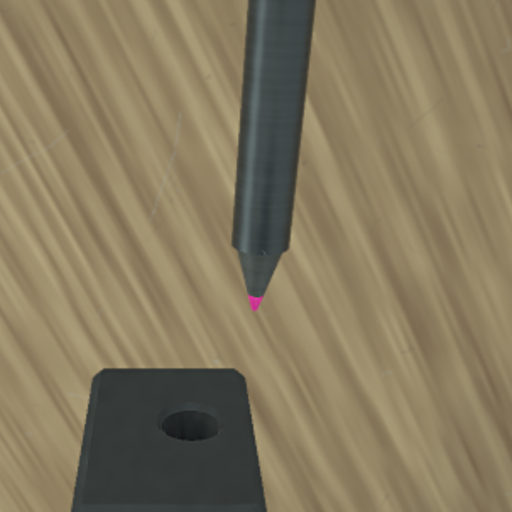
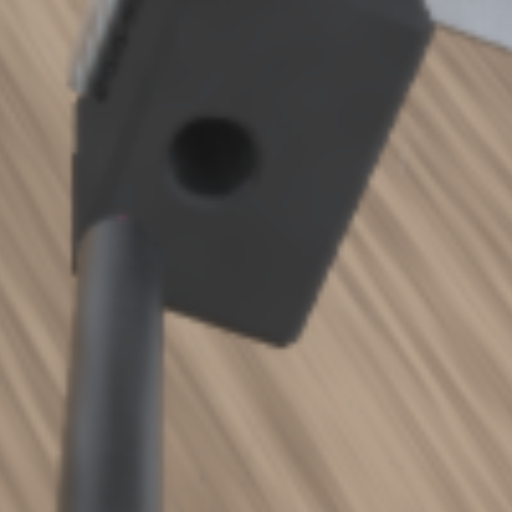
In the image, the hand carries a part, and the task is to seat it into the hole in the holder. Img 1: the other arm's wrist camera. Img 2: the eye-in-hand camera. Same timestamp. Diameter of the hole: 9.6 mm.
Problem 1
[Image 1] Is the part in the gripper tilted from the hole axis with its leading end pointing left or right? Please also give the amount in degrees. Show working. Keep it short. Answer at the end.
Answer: Leading end at (254, 309)
30 mm back along its center line: (272, 107)
If it were straight, that would be at (266, 108)
The difference has a component of 5.6 px right
At about 7.4 px/mm, that's 5.6 / 7.4 = 0.8 mm
Its tail end leans asin(0.8 / 30) = 2° that way, so its leading end points left
Final answer: left, 2°
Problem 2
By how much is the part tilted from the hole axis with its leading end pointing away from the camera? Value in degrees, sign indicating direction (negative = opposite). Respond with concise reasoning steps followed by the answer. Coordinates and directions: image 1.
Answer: If it were straight, the part would be seen about 65° from end-on
It's seen about 66° from end-on
Its tail end leans 66 - 65 = 1° away from the camera, so its leading end points towards the camera
Final answer: -1
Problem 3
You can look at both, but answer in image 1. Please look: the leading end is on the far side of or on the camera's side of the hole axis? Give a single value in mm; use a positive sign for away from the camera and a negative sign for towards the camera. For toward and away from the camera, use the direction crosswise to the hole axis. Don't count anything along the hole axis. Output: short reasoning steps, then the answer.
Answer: Image 1: leading end at (254, 309), hole at (191, 420)
Image 2: leading end at (123, 218), hole at (211, 160)
Let g be the gap along the axis, d the offset away from image 1's camera, and s the offset to the right in image 1
s ≈ 9.4 mm
In image 1 it looks 17.5 mm out along the axis: 0.84 g + 0.54 d - 0.02 s = 17.5
In image 2 it looks 4.8 mm out along the axis: 0.35 g + 0.79 d - 0.5 s = 4.8
Solving: g = 18.6 mm, d = 3.8 mm
Final answer: 3.8
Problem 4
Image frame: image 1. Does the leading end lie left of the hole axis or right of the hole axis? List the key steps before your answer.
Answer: Leading end at (254, 309), hole at (191, 420)
Gap along the axis ≈ 18.8 mm
Pushed straight in, it lands at (248, 411)
Its miss has a component of 56.7 px right
Scale that way ≈ 6.03 px/mm
Offset = 56.7 / 6.03 = 9.4 mm
Final answer: right
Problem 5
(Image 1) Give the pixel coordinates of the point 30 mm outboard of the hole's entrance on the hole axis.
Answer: (194, 247)
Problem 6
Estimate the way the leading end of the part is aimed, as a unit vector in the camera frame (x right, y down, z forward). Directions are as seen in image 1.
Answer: [-0.03, 0.86, 0.52]
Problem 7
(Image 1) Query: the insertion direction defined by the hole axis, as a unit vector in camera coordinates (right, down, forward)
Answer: [0.00, 0.85, 0.52]
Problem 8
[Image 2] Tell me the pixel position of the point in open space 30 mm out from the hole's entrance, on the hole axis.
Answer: (224, 266)
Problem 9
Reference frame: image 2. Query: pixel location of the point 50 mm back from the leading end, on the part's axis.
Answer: (112, 437)
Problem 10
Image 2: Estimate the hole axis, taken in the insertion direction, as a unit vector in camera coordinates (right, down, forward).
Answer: [-0.02, -0.46, 0.89]
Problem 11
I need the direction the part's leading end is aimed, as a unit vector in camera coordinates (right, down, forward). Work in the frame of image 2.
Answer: [0.01, -0.46, 0.89]
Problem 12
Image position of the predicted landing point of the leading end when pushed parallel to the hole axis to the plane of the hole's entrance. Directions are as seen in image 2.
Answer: (121, 154)
